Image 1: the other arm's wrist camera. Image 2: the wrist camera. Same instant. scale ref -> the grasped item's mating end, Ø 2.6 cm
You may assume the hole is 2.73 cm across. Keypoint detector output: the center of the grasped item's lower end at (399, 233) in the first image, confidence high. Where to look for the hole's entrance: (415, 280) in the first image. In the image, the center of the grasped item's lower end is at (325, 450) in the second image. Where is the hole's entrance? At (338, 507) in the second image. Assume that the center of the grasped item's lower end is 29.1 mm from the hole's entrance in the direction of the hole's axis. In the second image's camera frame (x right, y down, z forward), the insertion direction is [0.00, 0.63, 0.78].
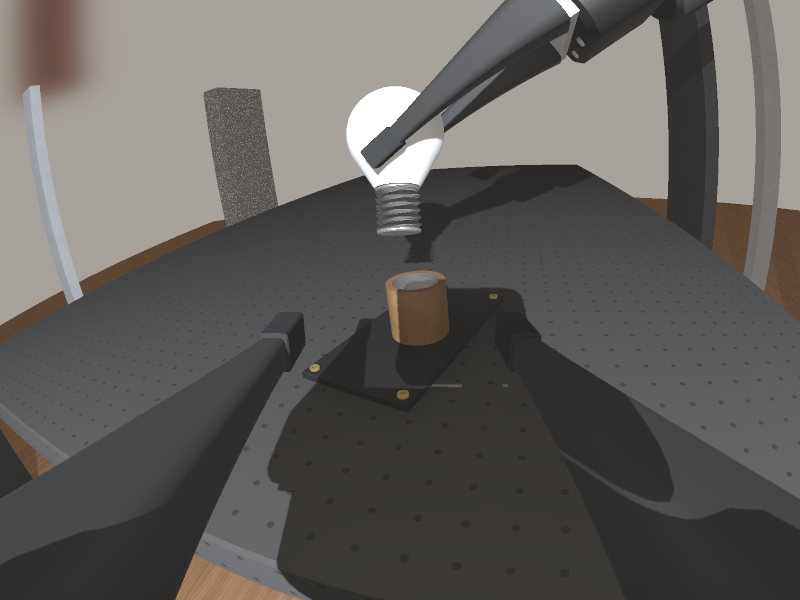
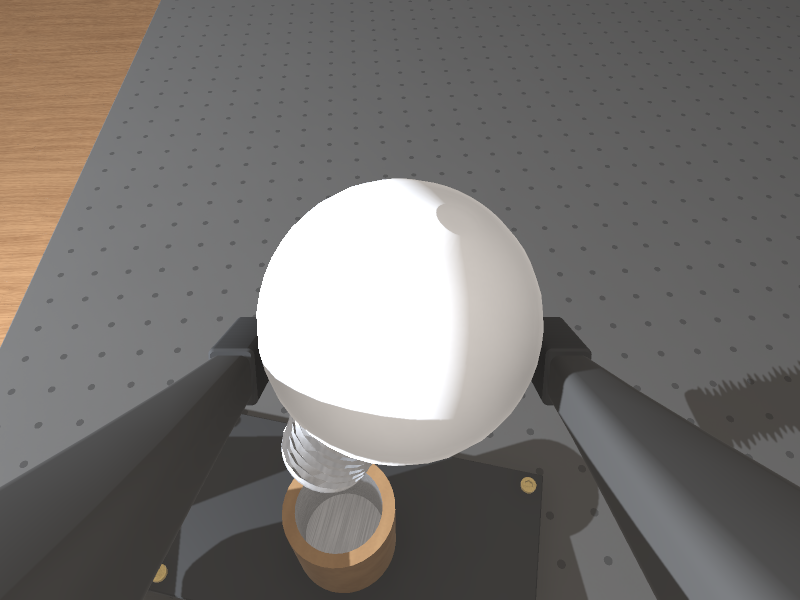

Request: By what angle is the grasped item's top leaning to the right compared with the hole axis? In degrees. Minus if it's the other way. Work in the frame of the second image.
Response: 20
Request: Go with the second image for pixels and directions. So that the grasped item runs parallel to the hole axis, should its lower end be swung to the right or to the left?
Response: right
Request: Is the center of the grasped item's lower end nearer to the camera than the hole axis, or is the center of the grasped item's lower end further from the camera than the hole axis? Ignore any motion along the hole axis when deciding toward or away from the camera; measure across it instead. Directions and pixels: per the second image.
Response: further
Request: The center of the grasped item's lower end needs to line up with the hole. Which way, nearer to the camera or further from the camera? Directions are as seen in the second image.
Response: nearer
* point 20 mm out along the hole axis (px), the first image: (411, 247)
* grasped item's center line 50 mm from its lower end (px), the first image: (395, 148)
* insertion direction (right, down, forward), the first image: [0.11, 0.91, 0.39]
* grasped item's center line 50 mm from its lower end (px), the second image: (385, 346)
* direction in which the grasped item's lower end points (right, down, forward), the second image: [-0.35, 0.63, 0.69]
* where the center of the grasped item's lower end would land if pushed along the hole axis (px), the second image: (335, 488)
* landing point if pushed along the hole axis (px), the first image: (404, 281)
